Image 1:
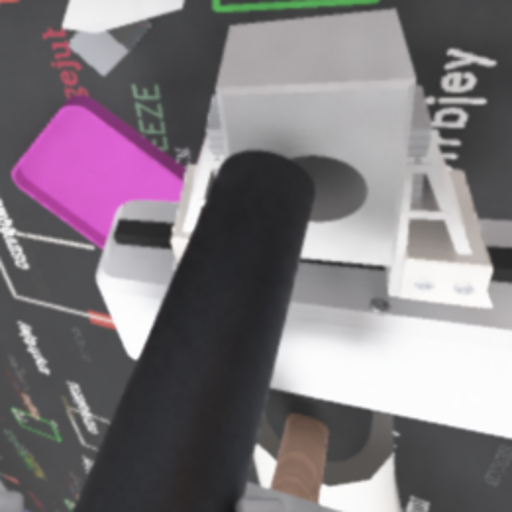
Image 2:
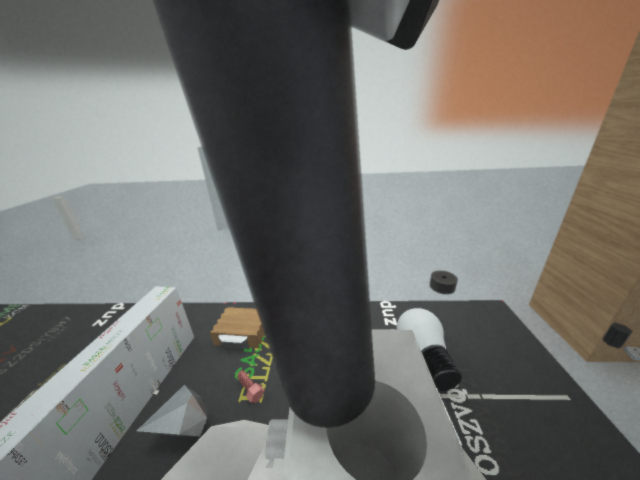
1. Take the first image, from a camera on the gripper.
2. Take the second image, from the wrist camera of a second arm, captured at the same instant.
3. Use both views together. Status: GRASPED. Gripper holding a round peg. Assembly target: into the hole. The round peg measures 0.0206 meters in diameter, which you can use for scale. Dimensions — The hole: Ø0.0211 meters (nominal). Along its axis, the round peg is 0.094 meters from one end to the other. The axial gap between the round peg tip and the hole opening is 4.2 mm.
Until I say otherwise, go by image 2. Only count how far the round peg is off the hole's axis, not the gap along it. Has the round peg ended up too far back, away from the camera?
Yes
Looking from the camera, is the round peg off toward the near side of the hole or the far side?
Far side
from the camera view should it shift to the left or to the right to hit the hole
to the right
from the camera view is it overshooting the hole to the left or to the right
to the left
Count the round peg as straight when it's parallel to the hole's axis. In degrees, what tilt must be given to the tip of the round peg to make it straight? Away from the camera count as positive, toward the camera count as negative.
-2.6°
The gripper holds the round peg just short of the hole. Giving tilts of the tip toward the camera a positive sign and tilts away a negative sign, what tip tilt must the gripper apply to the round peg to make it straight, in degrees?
+2.6°
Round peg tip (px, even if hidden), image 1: x=266, y=179
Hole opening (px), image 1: x=313, y=190
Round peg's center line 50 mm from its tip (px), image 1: x=199, y=379
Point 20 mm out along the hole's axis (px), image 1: x=315, y=257
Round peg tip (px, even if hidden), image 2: x=330, y=382
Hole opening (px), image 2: x=375, y=425
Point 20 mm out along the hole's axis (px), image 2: x=387, y=362
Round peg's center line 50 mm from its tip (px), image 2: x=287, y=164
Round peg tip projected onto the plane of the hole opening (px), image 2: x=329, y=394
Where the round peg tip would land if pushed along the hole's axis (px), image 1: x=267, y=167
